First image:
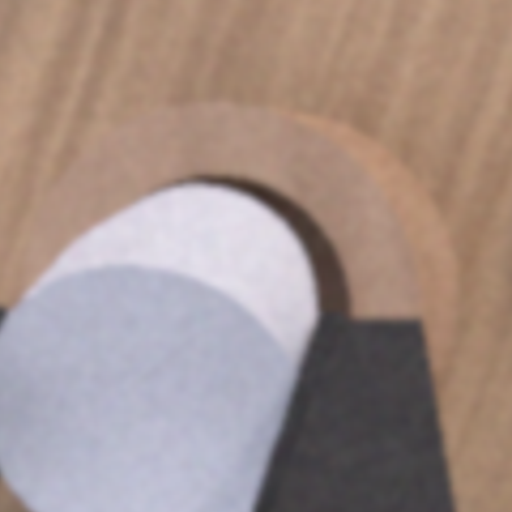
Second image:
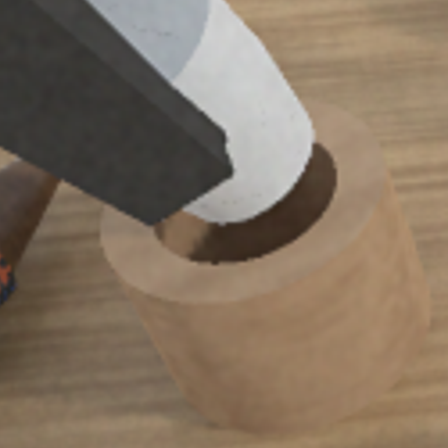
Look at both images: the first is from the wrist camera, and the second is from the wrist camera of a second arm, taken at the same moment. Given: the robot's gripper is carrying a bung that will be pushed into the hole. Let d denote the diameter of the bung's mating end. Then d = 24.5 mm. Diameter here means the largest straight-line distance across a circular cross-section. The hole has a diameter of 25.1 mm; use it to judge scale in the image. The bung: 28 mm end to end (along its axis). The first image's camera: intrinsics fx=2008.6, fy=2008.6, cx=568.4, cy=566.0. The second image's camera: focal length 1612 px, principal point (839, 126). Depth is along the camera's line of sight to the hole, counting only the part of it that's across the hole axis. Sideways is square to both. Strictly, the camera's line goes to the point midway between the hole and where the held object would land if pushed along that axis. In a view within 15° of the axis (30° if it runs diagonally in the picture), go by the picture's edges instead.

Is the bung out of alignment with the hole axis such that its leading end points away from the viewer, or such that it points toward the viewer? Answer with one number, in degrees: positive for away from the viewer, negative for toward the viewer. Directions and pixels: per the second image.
2

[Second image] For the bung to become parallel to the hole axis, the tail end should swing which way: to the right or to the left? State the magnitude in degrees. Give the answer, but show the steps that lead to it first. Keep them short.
Leading end at (248, 159)
10 mm back along its center line: (203, 120)
If it were straight, that would be at (226, 107)
The difference has a component of 26.1 px to the left
At about 8.13 px/mm, that's 26.1 / 8.13 = 3.2 mm
Its tail end leans asin(3.2 / 10) = 19° that way, so its leading end points to the right
=> Right, 19°

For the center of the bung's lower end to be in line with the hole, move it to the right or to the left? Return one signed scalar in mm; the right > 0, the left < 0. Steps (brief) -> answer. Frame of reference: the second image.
Leading end at (248, 159), hole at (244, 194)
Gap along the axis ≈ 5.9 mm
Pushed straight in, it lands at (261, 189)
Its miss has a component of 17.3 px to the right
Scale that way ≈ 7.7 px/mm
Offset = 17.3 / 7.7 = 2.2 mm
=> -2.2
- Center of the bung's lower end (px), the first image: (206, 289)
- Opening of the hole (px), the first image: (220, 310)
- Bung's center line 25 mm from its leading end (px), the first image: (151, 405)
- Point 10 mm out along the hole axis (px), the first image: (194, 317)
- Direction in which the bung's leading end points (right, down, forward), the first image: [0.02, -0.49, 0.87]
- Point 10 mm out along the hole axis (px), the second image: (222, 143)
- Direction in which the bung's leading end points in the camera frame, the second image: [0.30, 0.53, 0.80]
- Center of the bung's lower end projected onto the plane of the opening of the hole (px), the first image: (221, 285)

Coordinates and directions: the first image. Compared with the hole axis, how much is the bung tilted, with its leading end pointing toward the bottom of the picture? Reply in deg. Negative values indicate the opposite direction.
-19
